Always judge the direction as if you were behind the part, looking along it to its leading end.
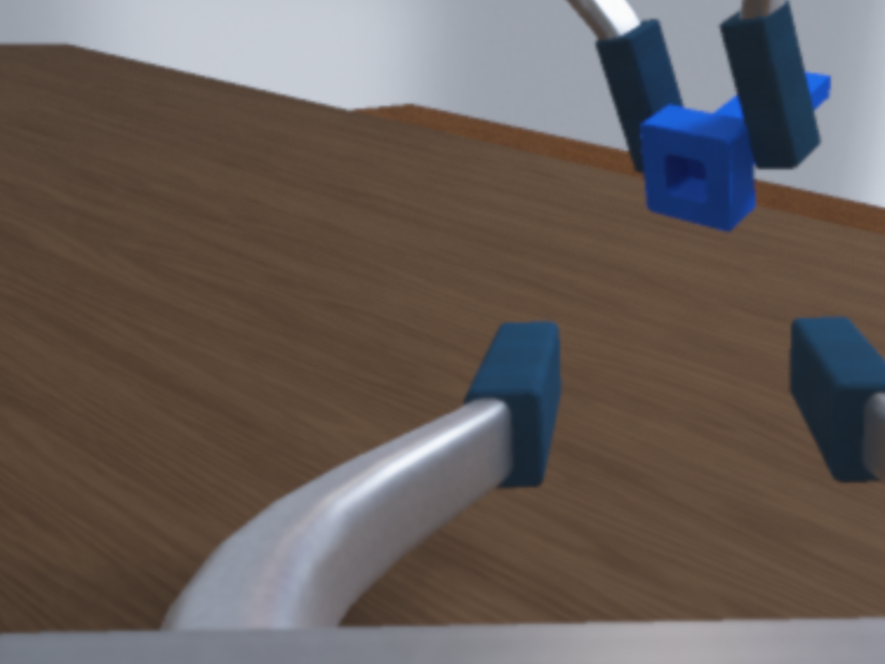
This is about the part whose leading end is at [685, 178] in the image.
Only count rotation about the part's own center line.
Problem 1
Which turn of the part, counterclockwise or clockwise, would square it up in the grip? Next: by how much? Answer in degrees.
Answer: clockwise, 14°

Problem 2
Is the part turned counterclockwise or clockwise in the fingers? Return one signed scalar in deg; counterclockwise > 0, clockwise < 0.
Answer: 14
